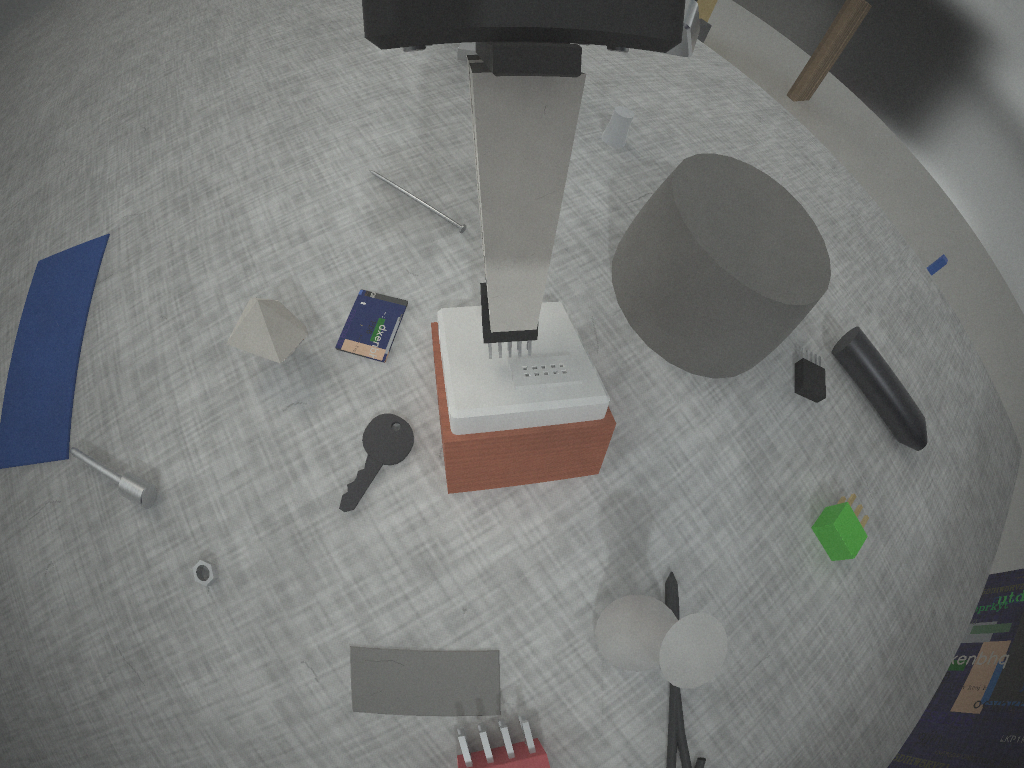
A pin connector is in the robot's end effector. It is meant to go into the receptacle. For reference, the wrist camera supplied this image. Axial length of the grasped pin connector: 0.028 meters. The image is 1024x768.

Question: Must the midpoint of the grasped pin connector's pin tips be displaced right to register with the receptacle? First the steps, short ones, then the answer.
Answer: Leading end at [509, 353], receptacle at [545, 369]
Gap along the axis ≈ 5.1 mm
Pushed straight in, it lands at [508, 363]
Its miss has a component of 36.8 px left
Scale that way ≈ 2.72 px/mm
Offset = 36.8 / 2.72 = 13.5 mm
=> Yes
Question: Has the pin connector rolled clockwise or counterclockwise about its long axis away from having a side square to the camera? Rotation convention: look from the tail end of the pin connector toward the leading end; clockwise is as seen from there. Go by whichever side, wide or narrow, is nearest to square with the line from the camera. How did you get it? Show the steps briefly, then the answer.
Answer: Across its leading end, its midline runs from [488, 354] to [530, 351]
Square to the camera, that would run from [488, 353] to [530, 353]
So it's rolled about 6° counterclockwise
=> Counterclockwise
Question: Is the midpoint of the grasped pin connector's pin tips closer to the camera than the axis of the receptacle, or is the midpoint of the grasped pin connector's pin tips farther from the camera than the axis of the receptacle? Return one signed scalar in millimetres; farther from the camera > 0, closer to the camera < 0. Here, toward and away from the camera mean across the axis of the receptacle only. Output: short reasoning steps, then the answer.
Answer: Leading end at [509, 353], receptacle at [545, 369]
Gap along the axis ≈ 5.1 mm
Pushed straight in, it lands at [508, 363]
Its miss has a component of 1.5 px farther from the camera
Scale that way ≈ 1.8 px/mm
Offset = 1.5 / 1.8 = 0.8 mm
=> 0.8
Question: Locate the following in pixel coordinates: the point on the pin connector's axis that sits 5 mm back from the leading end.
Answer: [509, 342]
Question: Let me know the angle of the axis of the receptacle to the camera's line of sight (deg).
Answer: 49°
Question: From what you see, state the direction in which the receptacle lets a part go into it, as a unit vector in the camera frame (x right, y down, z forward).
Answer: [-0.07, 0.73, 0.68]
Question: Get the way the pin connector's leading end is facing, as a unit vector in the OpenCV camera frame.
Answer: [0.00, 0.72, 0.70]
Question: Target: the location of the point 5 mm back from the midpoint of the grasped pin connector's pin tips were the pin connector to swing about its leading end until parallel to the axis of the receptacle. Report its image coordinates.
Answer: [510, 342]
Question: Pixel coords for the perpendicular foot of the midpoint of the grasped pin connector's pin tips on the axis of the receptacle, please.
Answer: [546, 359]
